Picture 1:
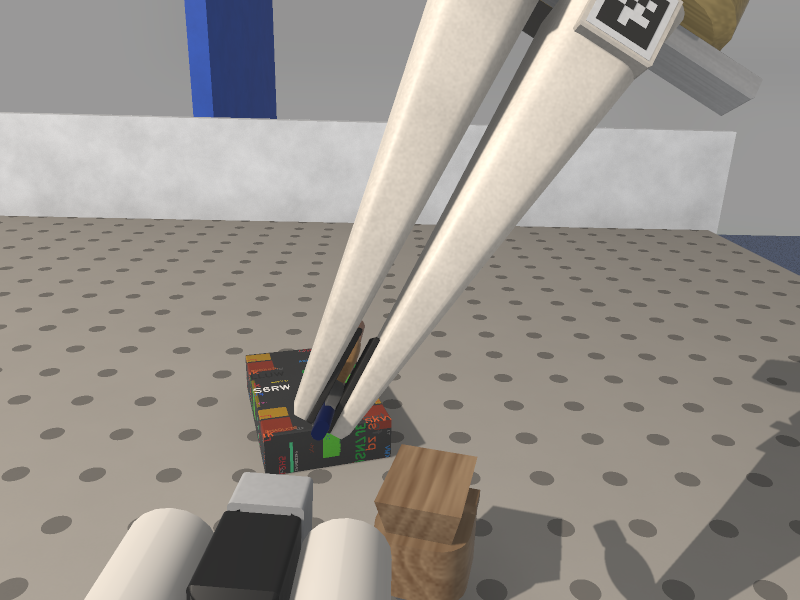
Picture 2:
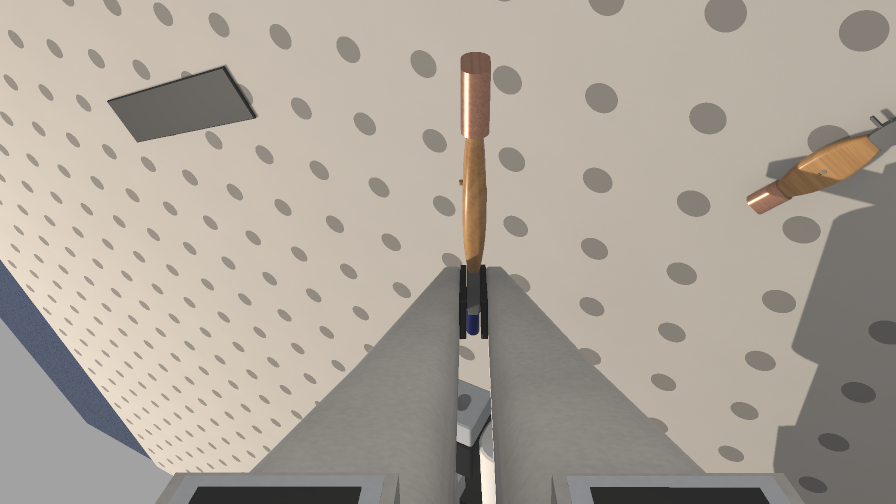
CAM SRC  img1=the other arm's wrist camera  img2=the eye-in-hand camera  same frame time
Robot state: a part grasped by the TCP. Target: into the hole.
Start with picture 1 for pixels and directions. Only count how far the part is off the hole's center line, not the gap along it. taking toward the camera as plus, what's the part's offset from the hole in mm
-1.0 mm
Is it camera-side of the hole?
No.
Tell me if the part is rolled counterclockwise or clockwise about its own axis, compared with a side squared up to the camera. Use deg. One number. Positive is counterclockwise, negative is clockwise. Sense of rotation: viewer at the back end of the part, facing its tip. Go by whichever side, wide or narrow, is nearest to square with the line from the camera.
11
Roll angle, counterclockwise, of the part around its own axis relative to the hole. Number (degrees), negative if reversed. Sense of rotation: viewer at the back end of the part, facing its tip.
26
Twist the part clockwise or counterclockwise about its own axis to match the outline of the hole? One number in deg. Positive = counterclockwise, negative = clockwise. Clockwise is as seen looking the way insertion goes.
-26
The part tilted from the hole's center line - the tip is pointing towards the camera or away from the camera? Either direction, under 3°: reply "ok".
ok
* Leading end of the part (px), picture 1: [320, 430]
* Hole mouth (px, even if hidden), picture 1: [277, 508]
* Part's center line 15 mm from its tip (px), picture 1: [331, 397]
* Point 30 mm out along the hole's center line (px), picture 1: [313, 411]
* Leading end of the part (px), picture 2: [473, 328]
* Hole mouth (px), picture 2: [463, 402]
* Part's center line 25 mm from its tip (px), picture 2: [473, 236]
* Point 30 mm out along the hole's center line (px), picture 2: [460, 316]
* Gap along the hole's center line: 25.9 mm
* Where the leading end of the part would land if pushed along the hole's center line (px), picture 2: [473, 400]
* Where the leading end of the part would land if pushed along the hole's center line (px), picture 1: [291, 519]
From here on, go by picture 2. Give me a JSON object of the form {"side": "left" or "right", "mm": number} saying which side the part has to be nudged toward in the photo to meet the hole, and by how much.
{"side": "left", "mm": 2.5}
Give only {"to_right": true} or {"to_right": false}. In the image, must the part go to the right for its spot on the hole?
{"to_right": false}
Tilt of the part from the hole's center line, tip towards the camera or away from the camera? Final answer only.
Towards
